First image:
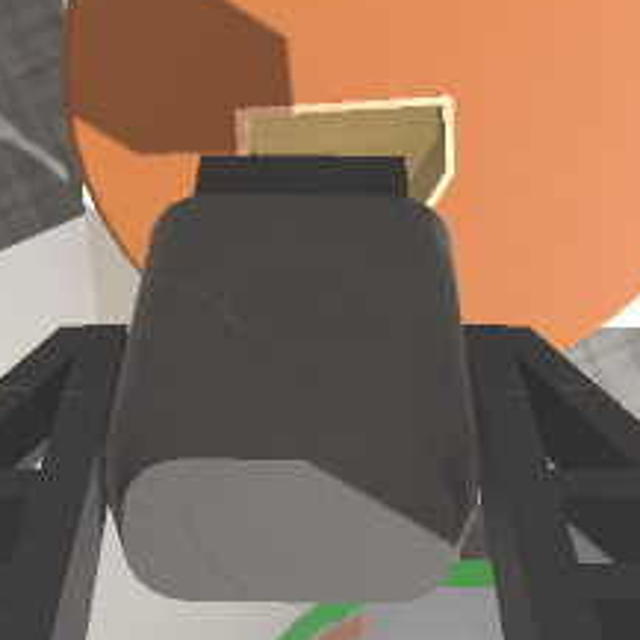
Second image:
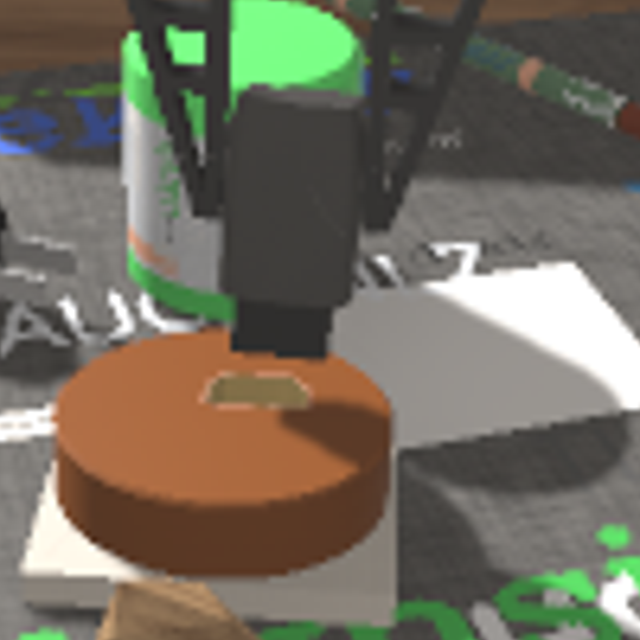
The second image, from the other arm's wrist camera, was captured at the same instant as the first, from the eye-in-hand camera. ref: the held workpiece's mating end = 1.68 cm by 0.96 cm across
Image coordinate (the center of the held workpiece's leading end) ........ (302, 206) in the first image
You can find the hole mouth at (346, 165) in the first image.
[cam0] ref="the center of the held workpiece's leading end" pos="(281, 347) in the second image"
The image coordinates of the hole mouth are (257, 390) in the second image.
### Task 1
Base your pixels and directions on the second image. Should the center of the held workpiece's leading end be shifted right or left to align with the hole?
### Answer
Left
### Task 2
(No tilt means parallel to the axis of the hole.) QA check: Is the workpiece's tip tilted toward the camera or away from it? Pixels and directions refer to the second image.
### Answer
The tip is tilted 5° toward the camera.
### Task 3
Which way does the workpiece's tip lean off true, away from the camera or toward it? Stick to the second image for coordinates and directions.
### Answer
Toward
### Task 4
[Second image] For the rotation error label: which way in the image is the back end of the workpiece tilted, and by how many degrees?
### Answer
Right, 2°
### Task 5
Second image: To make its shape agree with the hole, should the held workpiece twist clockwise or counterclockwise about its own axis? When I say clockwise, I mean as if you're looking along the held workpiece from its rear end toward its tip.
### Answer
Counterclockwise
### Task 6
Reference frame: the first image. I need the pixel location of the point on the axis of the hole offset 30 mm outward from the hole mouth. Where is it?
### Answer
(357, 297)
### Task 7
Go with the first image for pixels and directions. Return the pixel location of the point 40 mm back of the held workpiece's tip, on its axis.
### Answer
(291, 479)
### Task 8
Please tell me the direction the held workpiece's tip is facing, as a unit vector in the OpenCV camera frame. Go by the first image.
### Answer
[0.02, -0.41, 0.91]
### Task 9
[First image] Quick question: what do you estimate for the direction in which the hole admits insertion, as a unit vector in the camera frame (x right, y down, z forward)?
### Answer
[0.00, -0.32, 0.95]
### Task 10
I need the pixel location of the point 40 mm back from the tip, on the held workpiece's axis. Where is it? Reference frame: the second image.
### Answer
(298, 128)
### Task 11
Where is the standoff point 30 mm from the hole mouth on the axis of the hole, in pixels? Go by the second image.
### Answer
(263, 237)
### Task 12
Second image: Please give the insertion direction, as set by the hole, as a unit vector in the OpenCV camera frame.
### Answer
[-0.03, 0.88, 0.47]
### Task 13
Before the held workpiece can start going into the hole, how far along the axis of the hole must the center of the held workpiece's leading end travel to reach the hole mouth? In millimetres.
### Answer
9 mm
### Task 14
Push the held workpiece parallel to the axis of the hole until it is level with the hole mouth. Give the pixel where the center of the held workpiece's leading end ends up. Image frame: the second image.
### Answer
(279, 390)
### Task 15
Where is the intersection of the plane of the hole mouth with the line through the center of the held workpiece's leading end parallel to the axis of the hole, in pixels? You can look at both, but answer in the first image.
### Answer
(302, 172)
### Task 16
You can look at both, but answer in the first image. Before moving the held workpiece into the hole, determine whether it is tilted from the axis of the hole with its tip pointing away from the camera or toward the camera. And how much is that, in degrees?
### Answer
Toward, 5°
